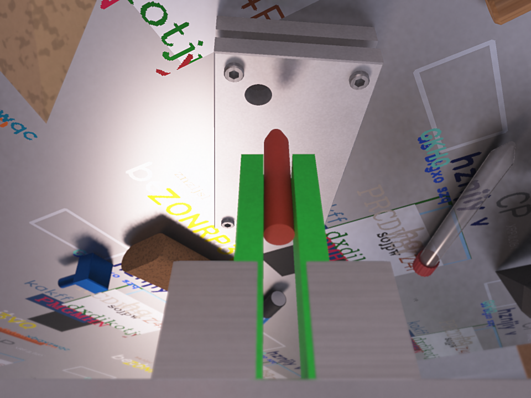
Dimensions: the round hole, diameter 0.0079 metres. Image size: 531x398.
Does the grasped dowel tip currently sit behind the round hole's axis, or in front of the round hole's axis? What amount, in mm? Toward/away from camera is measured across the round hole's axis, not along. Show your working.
Tip at (276, 134), round hole at (258, 95)
Gap along the axis ≈ 8.5 mm
Pushed straight in, it lands at (275, 114)
Its miss has a component of 19.4 px away from the viewer
Scale that way ≈ 2.58 px/mm
Offset = 19.4 / 2.58 = 7.5 mm
Final answer: Behind, 7.5 mm
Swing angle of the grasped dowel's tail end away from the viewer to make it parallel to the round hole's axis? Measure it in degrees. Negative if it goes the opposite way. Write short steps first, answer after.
If it were straight, the grasped dowel would be seen about 46° from end-on
It's seen about 34° from end-on
Its tail end leans 46 - 34 = 12° toward the viewer, so its tip points away from the viewer
Final answer: 12
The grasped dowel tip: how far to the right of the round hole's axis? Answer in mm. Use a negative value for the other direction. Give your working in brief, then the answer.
Tip at (276, 134), round hole at (258, 95)
Gap along the axis ≈ 8.5 mm
Pushed straight in, it lands at (275, 114)
Its miss has a component of 16.4 px to the right
Scale that way ≈ 3.42 px/mm
Offset = 16.4 / 3.42 = 4.8 mm
Final answer: 4.8
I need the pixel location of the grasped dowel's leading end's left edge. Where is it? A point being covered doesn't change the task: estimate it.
(269, 134)
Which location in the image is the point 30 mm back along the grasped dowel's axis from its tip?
(278, 205)
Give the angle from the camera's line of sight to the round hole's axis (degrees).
41°
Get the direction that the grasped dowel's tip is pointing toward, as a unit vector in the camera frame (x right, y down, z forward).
[0.00, -0.67, 0.74]
